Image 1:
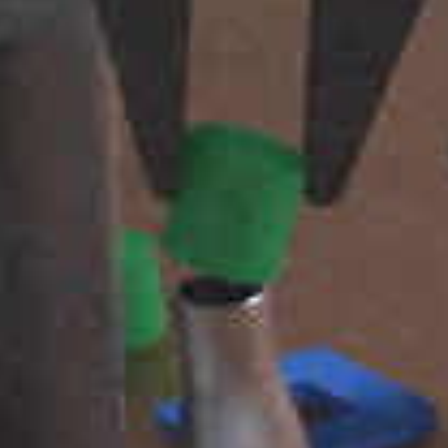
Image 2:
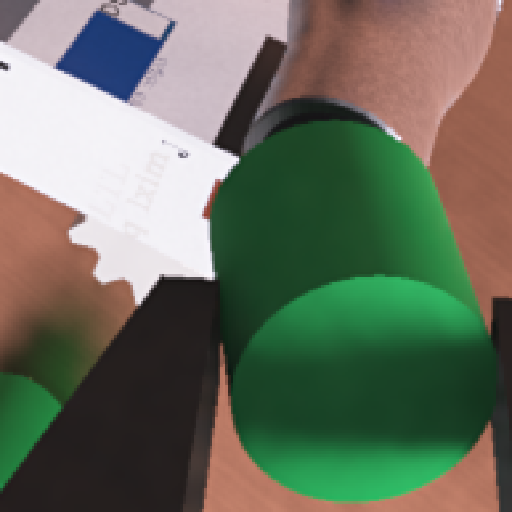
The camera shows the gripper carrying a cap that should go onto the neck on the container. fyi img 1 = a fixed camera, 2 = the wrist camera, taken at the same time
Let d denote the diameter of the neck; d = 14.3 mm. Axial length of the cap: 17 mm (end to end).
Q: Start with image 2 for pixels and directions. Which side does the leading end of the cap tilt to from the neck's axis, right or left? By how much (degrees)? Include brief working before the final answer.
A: Leading end at [324, 220]
10 mm back along its center line: [346, 313]
If it were straight, that would be at [291, 309]
The difference has a component of 52.9 px right
At about 14.79 px/mm, that's 52.9 / 14.79 = 3.6 mm
Its tail end leans asin(3.6 / 10) = 21° that way, so its leading end points left
Final answer: 21° left
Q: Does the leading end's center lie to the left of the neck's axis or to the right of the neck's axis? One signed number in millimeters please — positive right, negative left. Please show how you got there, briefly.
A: Leading end at [324, 220], neck at [327, 178]
Gap along the axis ≈ 4.9 mm
Pushed straight on, it lands at [337, 182]
Its miss has a component of 10.7 px right
Scale that way ≈ 13.0 px/mm
Offset = 10.7 / 13.0 = 0.8 mm
Final answer: +0.8
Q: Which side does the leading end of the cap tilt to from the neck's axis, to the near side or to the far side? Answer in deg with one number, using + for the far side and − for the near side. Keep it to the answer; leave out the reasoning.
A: +7
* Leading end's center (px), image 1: [219, 257]
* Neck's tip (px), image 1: [218, 288]
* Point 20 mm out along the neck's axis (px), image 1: [198, 160]
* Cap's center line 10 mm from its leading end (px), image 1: [236, 194]
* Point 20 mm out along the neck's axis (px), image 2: [261, 357]
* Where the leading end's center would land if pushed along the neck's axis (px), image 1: [224, 288]
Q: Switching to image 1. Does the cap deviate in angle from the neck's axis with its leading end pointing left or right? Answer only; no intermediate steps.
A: Left
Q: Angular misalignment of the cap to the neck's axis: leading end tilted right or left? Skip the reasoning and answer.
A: Left
